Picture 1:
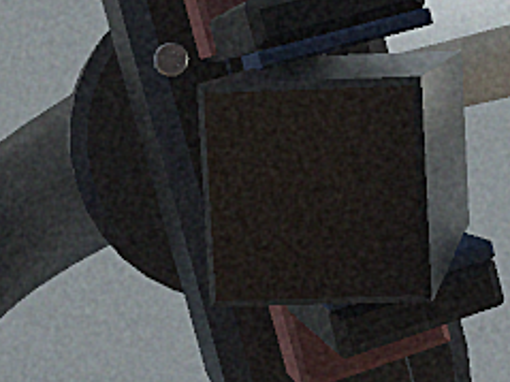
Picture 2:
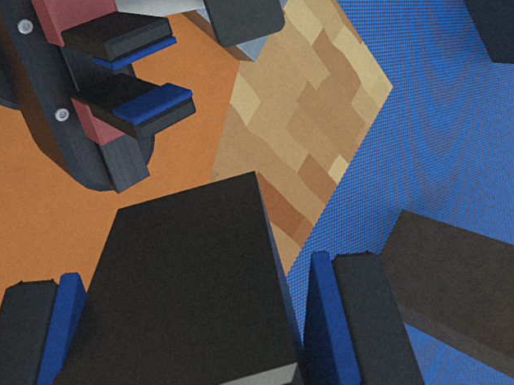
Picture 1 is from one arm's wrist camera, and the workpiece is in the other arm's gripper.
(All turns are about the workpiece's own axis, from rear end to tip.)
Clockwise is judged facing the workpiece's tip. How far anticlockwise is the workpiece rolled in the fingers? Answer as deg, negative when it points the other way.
-12
